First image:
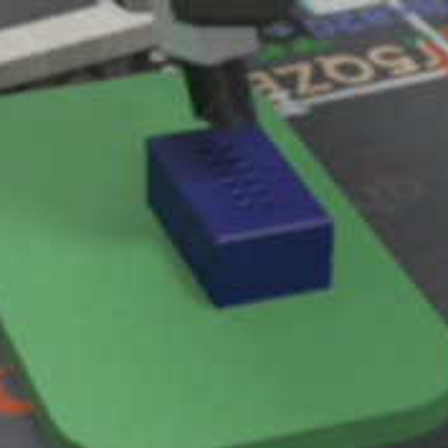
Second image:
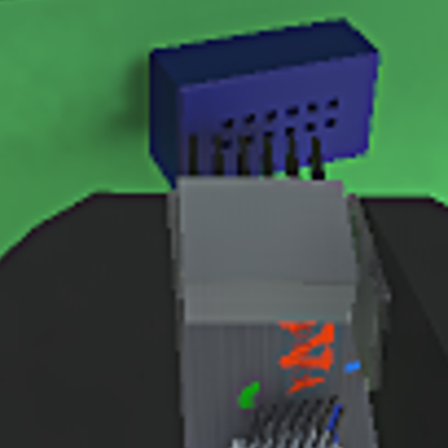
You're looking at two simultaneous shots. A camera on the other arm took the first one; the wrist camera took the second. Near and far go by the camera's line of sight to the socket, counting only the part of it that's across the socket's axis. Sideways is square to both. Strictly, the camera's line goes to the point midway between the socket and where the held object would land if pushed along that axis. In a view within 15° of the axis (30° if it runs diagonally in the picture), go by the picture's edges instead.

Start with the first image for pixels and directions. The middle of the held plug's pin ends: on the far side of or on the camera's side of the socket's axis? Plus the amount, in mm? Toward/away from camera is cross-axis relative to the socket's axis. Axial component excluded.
5 mm to the far side
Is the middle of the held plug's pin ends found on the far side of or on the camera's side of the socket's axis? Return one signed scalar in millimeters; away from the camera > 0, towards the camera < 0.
5
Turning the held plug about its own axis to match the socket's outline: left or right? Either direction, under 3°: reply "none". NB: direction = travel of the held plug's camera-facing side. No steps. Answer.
none
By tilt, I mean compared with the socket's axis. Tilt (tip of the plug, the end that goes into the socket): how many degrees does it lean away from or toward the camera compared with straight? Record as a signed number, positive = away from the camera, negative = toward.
-17°
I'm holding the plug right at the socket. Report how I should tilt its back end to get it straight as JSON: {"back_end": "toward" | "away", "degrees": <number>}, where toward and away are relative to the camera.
{"back_end": "toward", "degrees": 17}
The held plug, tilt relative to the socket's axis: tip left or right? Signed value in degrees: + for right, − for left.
14
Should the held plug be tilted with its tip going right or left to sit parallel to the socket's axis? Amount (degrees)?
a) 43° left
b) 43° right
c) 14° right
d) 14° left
d
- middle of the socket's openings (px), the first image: [237, 175]
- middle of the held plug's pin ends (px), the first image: [226, 122]
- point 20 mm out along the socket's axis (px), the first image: [239, 2]
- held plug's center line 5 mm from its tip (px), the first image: [215, 77]
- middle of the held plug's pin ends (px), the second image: [253, 147]
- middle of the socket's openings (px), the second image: [280, 124]
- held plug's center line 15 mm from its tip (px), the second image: [263, 251]
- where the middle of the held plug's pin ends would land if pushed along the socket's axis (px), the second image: [238, 128]
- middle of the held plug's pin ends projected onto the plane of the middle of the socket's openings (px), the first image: [226, 153]
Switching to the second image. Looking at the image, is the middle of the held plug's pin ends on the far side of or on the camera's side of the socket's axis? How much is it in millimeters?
3 mm to the camera's side
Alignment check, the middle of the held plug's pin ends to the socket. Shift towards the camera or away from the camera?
away
